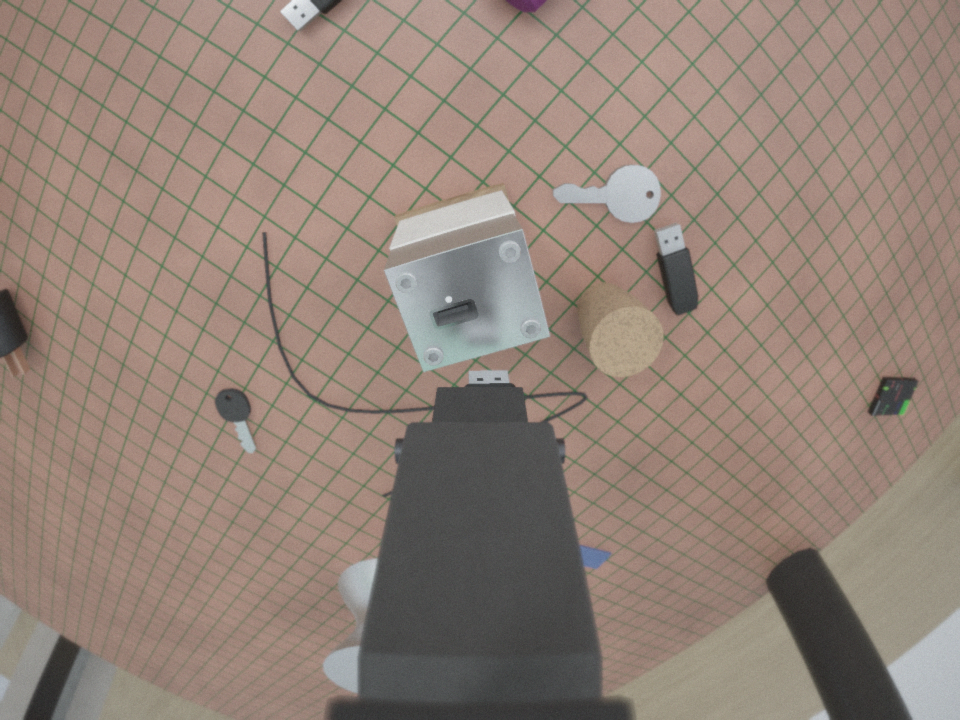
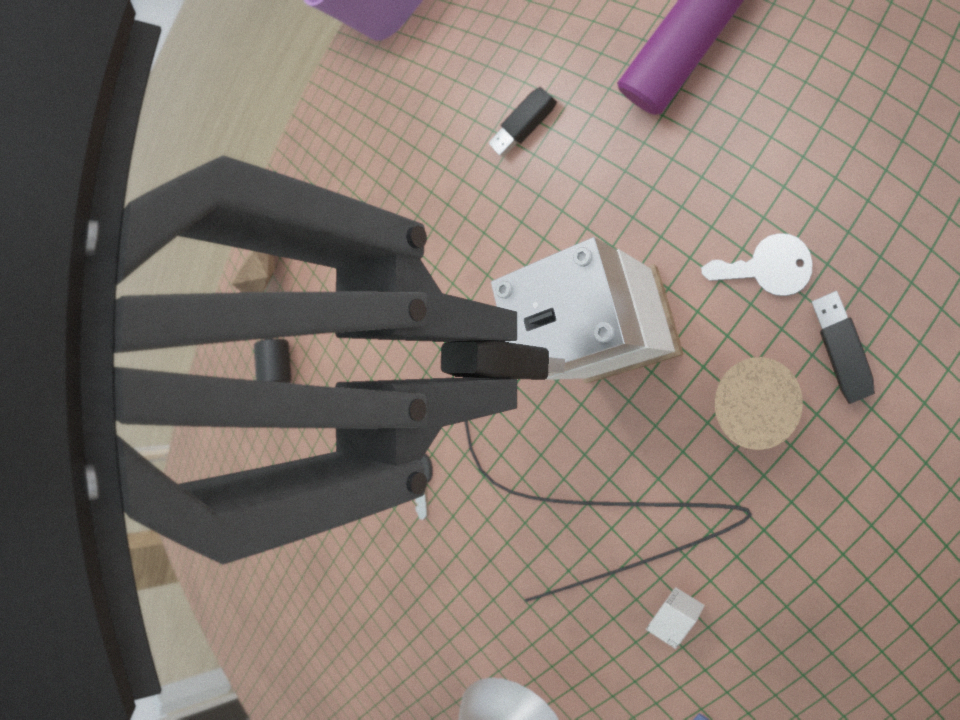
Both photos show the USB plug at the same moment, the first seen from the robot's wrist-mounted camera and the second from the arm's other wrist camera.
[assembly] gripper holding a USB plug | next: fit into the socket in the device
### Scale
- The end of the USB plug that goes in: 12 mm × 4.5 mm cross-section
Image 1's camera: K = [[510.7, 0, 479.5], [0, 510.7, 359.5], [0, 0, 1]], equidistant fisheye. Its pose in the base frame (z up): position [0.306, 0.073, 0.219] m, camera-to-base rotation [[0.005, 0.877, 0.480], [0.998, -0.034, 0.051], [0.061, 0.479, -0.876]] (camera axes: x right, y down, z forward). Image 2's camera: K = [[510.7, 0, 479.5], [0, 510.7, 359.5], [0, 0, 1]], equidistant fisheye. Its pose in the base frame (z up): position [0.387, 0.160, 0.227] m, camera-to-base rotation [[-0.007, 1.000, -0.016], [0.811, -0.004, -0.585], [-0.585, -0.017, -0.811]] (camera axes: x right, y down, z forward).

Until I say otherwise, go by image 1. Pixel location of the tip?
[488, 376]
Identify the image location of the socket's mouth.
[454, 314]
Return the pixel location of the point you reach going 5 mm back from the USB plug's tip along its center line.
[488, 384]
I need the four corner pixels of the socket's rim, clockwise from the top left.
[432, 312], [471, 301], [475, 316], [437, 327]
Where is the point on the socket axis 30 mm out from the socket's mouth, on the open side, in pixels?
[455, 360]
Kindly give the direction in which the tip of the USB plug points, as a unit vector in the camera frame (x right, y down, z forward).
[-0.03, -0.45, 0.89]
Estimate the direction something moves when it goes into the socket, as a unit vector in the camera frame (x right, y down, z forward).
[-0.06, -0.48, 0.88]
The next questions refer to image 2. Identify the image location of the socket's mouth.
[539, 319]
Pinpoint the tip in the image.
[548, 365]
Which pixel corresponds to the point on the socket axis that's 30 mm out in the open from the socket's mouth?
[490, 311]
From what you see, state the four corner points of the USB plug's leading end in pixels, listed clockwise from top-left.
[532, 358], [565, 358], [564, 372], [532, 372]
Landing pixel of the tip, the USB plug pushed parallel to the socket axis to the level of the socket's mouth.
[565, 365]
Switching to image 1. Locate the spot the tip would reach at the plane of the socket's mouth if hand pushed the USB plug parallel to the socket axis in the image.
[485, 358]
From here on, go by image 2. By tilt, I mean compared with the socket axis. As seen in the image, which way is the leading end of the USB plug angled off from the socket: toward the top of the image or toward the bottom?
bottom
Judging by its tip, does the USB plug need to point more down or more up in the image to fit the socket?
up
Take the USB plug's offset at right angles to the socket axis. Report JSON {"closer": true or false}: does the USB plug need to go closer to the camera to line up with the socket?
{"closer": false}
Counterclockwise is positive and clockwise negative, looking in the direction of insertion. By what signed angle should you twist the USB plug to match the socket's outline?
+16°
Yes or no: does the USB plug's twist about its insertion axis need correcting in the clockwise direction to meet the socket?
No
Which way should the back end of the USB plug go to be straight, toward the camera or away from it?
Toward the camera, by 2°.
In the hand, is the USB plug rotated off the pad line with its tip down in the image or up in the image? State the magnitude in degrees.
3° down
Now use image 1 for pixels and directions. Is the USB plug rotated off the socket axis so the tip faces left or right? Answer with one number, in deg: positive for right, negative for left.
2
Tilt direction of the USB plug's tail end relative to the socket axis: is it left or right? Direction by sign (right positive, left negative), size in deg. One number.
-2
